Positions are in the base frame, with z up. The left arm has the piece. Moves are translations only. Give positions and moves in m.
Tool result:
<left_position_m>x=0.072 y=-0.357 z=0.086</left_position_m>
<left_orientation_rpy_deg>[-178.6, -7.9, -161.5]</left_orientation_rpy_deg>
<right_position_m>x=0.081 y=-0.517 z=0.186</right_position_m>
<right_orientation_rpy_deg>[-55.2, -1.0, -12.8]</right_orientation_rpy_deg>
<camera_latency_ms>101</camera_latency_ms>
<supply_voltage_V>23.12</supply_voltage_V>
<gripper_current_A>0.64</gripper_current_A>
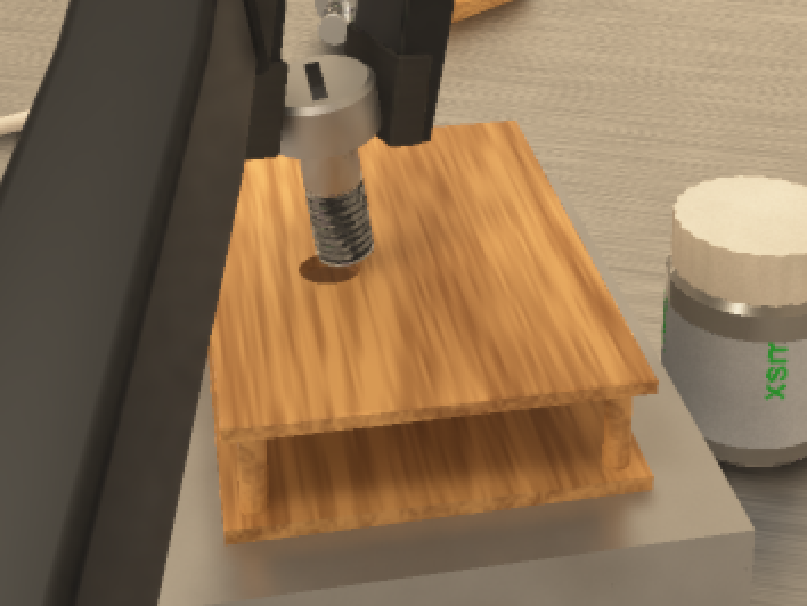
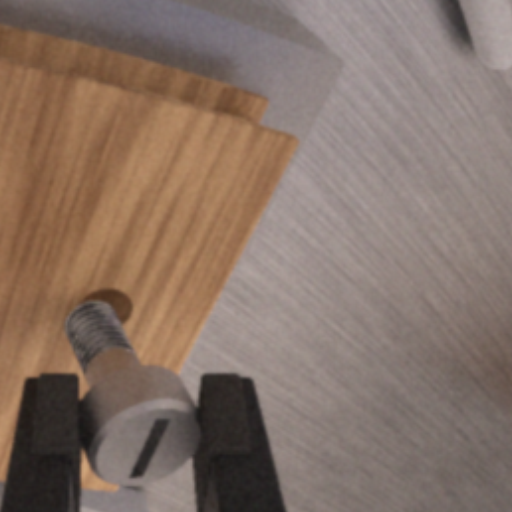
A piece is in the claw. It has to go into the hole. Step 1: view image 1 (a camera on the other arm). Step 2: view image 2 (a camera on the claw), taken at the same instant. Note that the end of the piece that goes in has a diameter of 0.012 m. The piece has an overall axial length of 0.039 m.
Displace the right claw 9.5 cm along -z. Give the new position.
x=0.081 y=-0.517 z=0.091

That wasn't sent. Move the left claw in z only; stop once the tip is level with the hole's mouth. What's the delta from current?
x=0.000 y=0.000 z=-0.002
